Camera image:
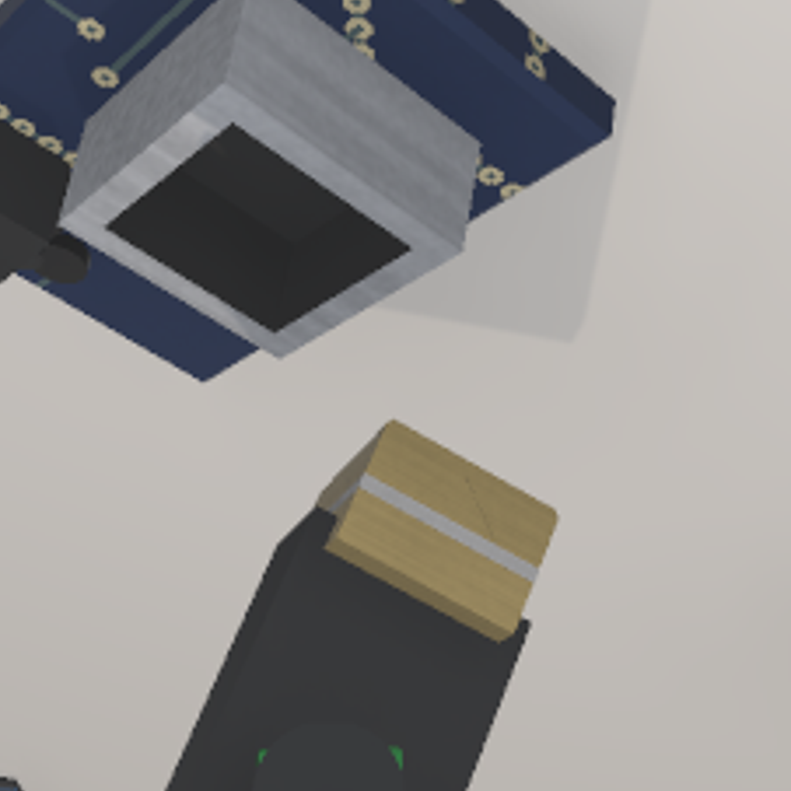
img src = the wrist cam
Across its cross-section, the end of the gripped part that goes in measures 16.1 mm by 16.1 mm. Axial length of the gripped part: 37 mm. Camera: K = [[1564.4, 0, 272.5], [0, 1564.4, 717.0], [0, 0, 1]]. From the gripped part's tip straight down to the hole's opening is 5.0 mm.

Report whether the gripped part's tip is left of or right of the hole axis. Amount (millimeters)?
Right, 18 mm

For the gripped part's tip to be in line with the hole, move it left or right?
Left

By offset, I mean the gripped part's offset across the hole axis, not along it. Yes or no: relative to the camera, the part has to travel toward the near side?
Yes

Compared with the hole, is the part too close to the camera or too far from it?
Too far

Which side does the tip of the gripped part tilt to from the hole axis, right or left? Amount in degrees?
Right, 12°

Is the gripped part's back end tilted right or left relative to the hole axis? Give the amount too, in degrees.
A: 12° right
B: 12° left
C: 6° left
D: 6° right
B
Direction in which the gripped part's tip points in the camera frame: [0.38, -0.87, 0.31]
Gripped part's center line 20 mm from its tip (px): [351, 700]
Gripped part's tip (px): [437, 496]
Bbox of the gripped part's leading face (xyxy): [329, 418, 555, 565]

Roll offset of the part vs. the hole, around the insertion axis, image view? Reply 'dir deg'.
ccw 19

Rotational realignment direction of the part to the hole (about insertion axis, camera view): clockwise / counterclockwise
clockwise
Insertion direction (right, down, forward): [0.18, -0.92, 0.35]
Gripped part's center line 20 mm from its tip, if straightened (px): [402, 712]

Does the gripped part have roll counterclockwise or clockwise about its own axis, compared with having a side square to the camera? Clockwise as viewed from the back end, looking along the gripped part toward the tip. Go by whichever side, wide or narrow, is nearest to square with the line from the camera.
Clockwise
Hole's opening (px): [255, 237]
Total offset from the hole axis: 29 mm
